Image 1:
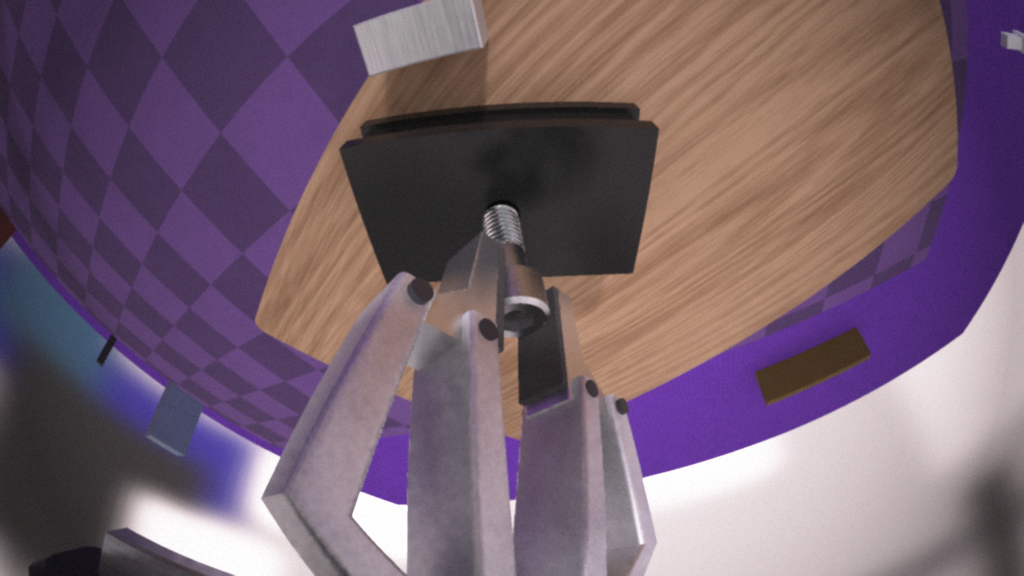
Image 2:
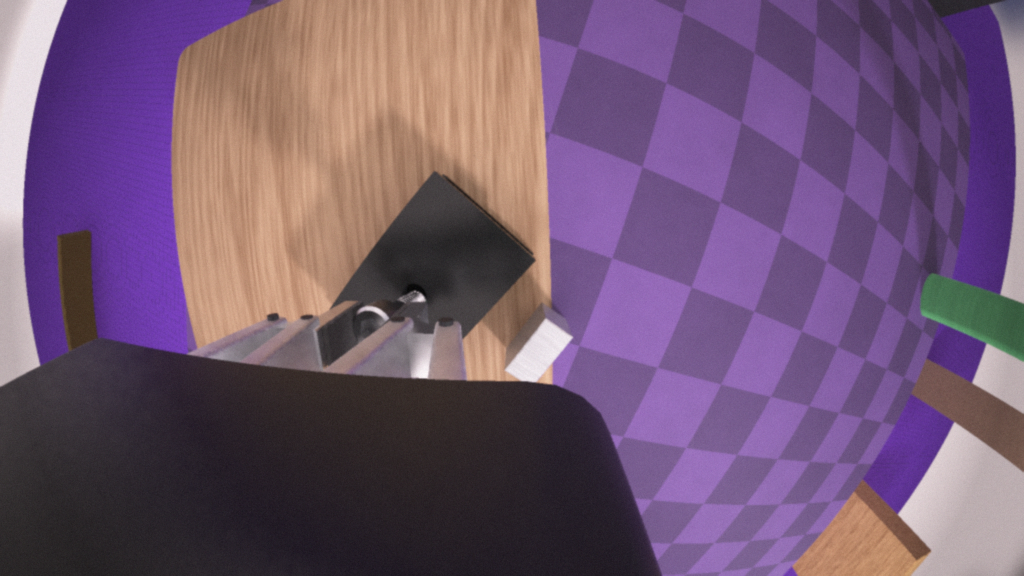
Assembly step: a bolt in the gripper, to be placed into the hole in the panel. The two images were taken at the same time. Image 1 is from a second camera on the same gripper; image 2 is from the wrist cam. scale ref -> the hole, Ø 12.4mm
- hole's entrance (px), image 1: (502, 215)
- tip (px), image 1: (500, 217)
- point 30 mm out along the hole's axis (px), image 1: (500, 273)
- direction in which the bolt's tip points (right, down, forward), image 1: [-0.11, -0.78, 0.61]
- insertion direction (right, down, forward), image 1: [0.00, -0.71, 0.71]
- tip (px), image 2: (416, 303)
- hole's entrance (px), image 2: (414, 296)
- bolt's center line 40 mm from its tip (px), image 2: (372, 330)
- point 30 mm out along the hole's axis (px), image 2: (394, 314)
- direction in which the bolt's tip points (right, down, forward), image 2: [0.18, -0.22, 0.96]
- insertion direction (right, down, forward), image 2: [0.01, -0.23, 0.97]
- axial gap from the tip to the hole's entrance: 6.3 mm
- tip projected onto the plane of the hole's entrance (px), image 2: (419, 299)
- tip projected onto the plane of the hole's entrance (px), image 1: (500, 207)
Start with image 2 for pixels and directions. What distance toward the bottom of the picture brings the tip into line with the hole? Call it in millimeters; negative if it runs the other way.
-1.8
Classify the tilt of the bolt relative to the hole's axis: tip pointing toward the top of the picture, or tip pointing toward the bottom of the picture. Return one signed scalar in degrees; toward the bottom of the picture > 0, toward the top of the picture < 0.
0
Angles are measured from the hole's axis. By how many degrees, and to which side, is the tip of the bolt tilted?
10° to the right
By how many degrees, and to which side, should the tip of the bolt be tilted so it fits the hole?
10° to the left
